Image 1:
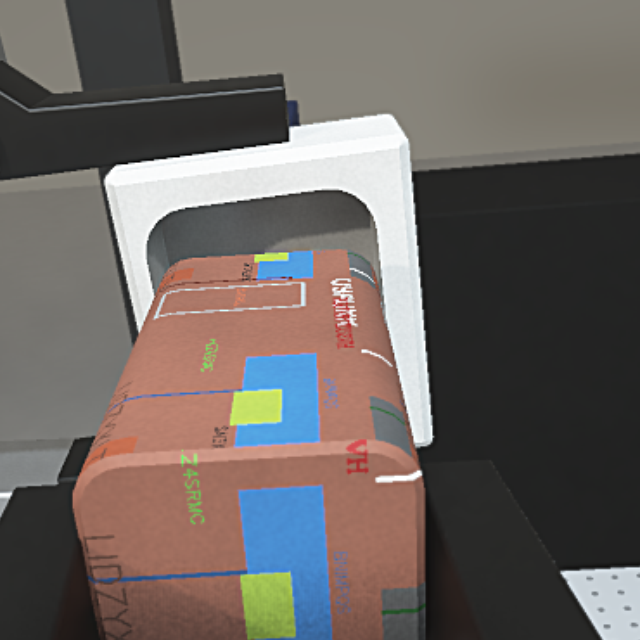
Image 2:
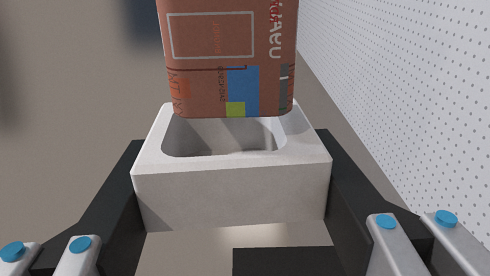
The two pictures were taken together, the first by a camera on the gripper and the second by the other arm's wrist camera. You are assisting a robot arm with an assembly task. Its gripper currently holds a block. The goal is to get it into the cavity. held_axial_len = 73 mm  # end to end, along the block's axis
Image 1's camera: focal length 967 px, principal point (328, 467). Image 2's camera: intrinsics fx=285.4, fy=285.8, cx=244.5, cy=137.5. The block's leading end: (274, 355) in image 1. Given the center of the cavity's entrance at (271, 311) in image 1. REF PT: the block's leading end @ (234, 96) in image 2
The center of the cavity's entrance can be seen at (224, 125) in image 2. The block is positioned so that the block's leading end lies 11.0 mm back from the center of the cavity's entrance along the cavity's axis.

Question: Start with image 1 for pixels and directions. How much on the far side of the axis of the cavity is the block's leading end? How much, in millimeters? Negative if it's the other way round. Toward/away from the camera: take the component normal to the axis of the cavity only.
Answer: 4.3

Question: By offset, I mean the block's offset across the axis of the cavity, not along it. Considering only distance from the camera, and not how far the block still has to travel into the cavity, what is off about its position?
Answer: It is too far from the camera

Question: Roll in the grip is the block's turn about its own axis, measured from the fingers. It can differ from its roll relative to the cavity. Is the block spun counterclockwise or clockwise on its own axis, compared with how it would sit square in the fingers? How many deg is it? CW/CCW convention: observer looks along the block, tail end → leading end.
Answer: counterclockwise, 2 degrees

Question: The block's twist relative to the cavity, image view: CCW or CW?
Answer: CW

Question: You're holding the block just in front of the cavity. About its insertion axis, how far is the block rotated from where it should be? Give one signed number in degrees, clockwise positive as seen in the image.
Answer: +4°

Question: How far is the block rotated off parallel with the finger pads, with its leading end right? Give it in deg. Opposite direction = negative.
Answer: 4

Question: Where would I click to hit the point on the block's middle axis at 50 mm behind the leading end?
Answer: (265, 495)

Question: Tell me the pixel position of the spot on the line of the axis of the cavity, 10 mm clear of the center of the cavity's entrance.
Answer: (271, 330)

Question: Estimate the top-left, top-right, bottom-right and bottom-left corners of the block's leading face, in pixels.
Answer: (162, 264), (370, 251), (376, 437), (187, 449)

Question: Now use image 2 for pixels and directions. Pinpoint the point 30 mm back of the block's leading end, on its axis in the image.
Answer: (230, 2)

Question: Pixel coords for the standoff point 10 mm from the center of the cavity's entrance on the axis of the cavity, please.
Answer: (222, 99)

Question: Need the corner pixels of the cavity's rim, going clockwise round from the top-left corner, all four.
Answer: (175, 106), (271, 101), (291, 150), (155, 159)

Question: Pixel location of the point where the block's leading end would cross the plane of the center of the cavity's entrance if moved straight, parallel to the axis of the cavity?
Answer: (235, 124)

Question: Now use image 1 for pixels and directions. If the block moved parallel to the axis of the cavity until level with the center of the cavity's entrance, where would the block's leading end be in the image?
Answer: (275, 333)

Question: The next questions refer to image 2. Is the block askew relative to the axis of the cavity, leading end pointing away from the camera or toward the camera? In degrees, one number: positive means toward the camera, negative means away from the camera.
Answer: -1
